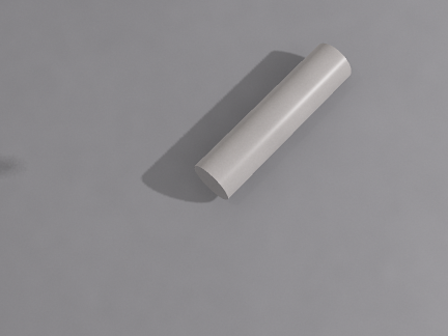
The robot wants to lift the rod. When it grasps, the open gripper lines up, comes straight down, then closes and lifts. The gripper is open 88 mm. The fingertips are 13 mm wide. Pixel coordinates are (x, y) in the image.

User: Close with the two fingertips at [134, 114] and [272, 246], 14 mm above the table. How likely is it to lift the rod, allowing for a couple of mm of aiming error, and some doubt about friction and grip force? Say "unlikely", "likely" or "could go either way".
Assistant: could go either way
